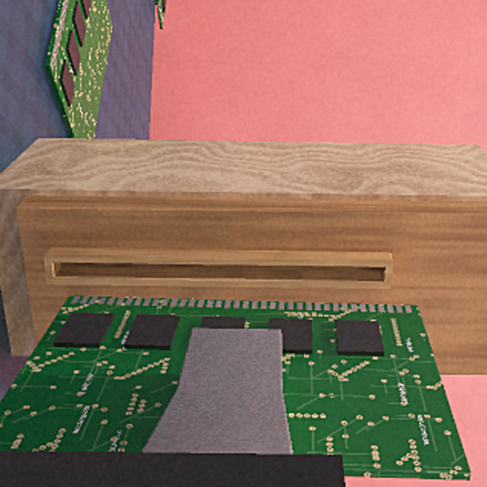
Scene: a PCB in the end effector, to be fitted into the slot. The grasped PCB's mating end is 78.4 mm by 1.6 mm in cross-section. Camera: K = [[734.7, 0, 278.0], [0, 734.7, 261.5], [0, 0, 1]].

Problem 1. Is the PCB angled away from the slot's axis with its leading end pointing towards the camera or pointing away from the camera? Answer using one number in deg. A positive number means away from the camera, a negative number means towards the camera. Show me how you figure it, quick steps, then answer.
Leading end at [242, 303]
10 mm back along its center line: [239, 324]
If it were straight, that would be at [240, 325]
The difference has a component of 0.9 px towards the camera
At about 4.08 px/mm, that's 0.9 / 4.08 = 0.2 mm
Its rear end leans asin(0.2 / 10) = 1° that way, so its leading end points away from the camera
Answer: 1
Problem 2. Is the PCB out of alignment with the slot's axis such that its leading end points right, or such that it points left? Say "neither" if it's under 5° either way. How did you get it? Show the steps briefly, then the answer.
Leading end at [242, 303]
10 mm back along its center line: [239, 324]
If it were straight, that would be at [240, 325]
The difference has a component of 1.6 px left
At about 4.7 px/mm, that's 1.6 / 4.7 = 0.3 mm
Its rear end leans asin(0.3 / 10) = 2° that way, so its leading end points right
Answer: neither
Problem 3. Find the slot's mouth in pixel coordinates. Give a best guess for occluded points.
[219, 272]
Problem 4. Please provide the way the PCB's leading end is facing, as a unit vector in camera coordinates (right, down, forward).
[0.03, -0.40, 0.92]
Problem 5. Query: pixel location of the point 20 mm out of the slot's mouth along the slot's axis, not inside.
[212, 312]
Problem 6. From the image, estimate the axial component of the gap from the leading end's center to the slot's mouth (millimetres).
15.7
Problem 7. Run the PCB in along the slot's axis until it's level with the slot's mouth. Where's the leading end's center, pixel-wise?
[245, 272]
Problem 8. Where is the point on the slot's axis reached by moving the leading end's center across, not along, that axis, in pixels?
[214, 303]
